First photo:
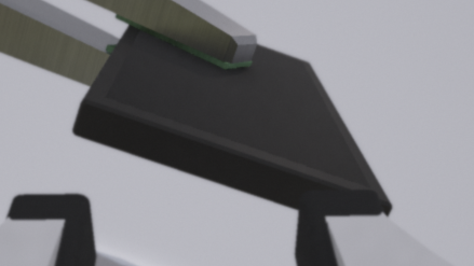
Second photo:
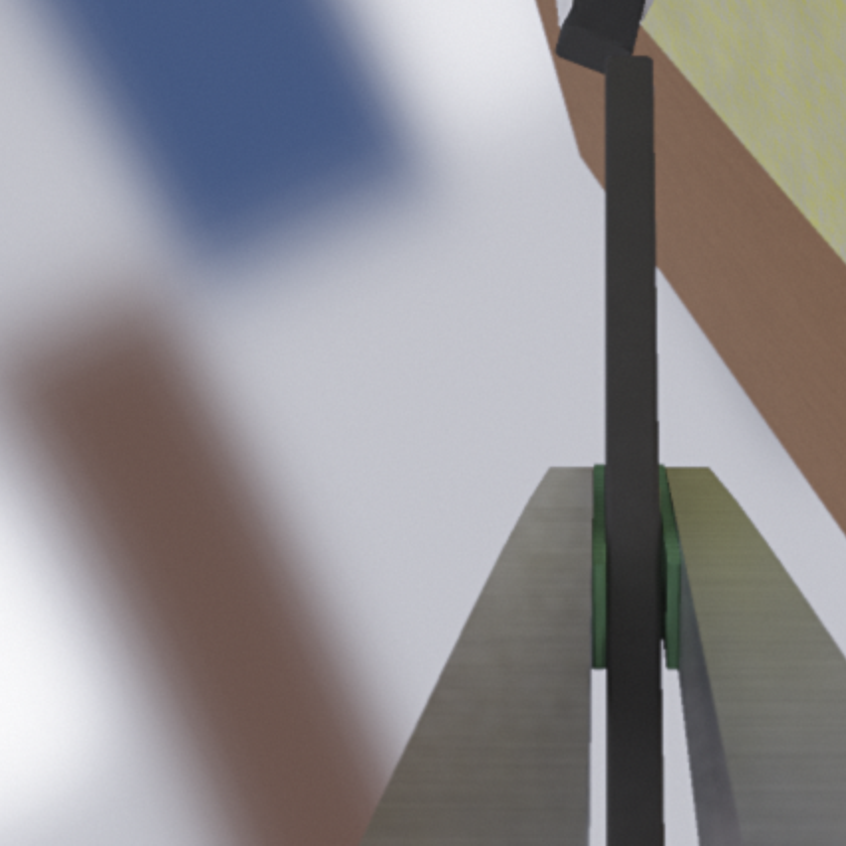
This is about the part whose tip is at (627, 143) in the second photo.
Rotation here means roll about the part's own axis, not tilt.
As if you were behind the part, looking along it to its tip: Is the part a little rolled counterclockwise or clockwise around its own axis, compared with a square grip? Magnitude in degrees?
1° counterclockwise
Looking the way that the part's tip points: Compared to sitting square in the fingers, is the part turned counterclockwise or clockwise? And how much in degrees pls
1° counterclockwise
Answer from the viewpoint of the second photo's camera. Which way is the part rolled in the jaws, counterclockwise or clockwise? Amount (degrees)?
1° counterclockwise
